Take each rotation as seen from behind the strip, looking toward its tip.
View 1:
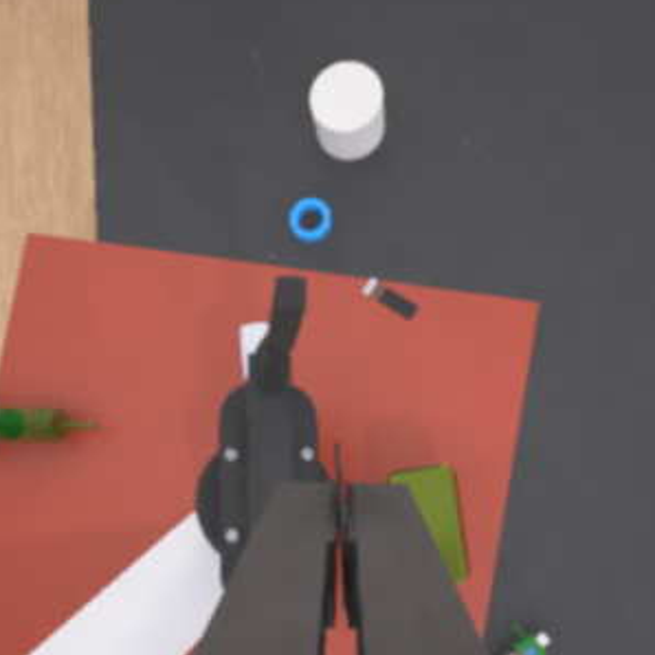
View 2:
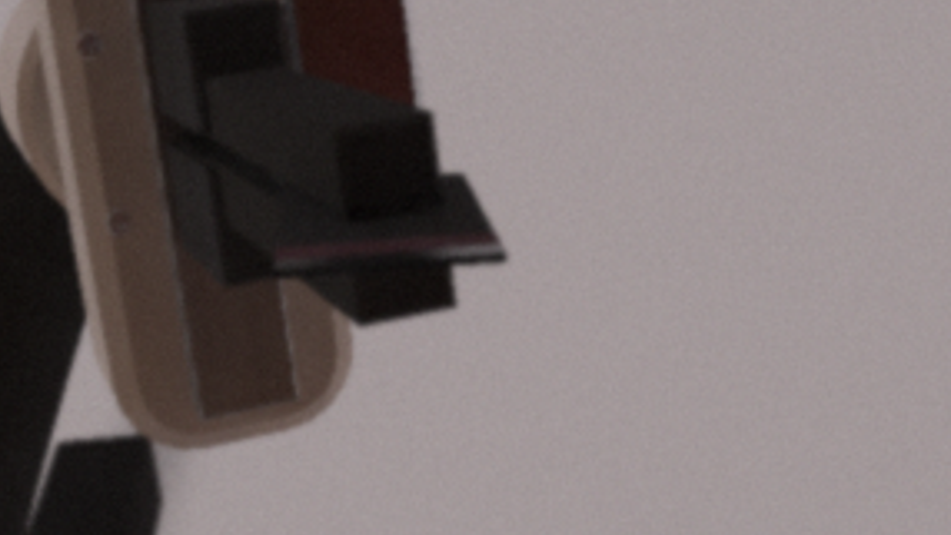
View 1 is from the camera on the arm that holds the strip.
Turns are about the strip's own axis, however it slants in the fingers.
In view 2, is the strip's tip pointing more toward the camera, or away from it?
Toward

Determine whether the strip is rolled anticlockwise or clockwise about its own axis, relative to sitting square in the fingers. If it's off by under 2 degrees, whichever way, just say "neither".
Anticlockwise

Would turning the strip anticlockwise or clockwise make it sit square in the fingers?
Clockwise
